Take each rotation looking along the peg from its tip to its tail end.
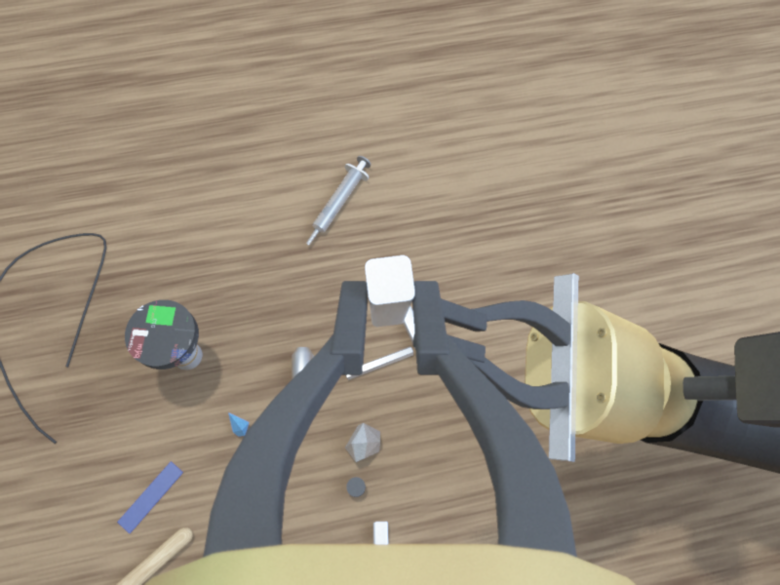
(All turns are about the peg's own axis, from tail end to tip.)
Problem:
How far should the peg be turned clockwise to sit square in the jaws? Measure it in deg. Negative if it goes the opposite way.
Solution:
-7
